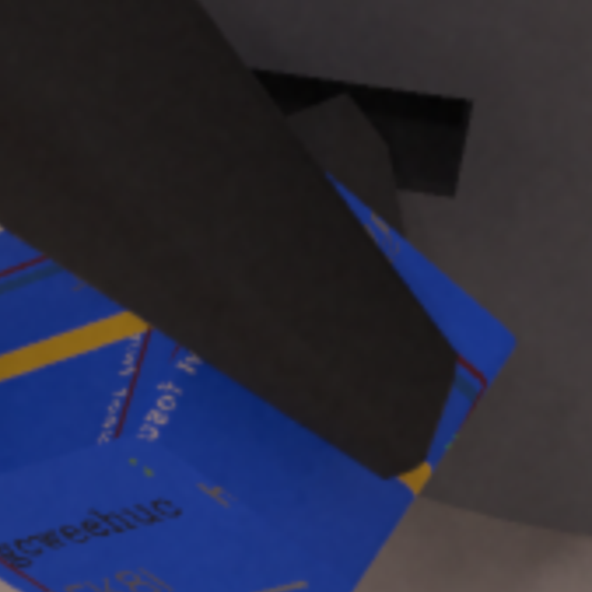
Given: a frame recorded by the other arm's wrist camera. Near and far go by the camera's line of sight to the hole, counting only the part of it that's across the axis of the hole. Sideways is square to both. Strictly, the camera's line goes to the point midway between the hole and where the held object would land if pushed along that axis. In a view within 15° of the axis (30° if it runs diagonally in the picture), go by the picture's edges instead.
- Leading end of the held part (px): (309, 142)
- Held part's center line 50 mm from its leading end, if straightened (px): (135, 528)
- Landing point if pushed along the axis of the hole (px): (309, 141)
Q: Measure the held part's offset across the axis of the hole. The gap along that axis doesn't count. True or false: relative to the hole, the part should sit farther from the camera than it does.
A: False
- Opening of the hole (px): (311, 128)
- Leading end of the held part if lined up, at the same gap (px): (311, 129)
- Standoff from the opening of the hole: 0 mm
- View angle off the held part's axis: 55 deg
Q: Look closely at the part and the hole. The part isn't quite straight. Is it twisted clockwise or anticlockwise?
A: anticlockwise
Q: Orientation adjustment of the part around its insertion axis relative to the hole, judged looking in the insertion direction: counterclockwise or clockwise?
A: clockwise
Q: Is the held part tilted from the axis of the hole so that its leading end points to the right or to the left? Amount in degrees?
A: 0 deg
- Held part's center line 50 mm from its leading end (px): (135, 528)
